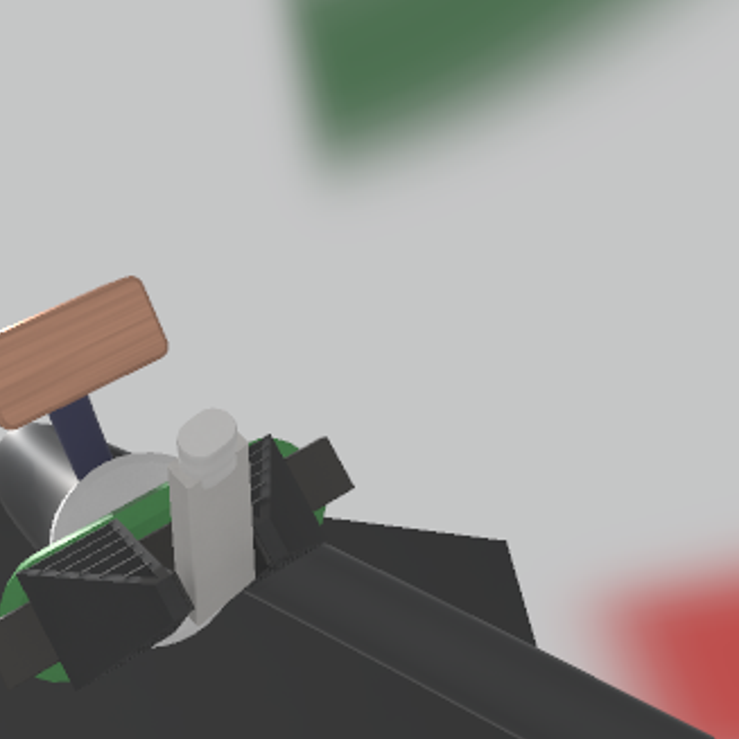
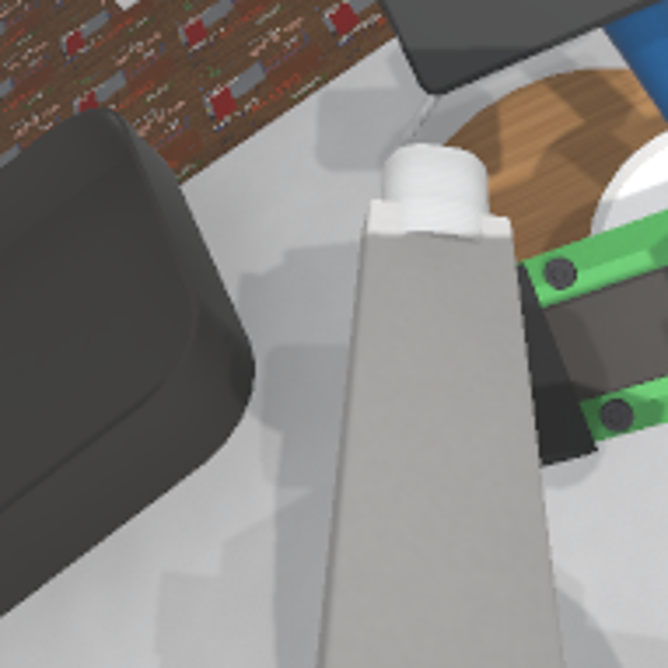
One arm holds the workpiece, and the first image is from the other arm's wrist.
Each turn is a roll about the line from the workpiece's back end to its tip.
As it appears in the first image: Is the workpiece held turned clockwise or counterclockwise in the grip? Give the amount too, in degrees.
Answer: counterclockwise, 9°
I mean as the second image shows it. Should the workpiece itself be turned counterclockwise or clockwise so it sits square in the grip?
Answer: counterclockwise
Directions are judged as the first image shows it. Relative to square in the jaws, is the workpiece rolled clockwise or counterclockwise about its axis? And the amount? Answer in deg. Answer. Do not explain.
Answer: counterclockwise, 9°
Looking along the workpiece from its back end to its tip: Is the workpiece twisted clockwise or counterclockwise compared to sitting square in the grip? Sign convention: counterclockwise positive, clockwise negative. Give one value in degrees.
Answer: -9
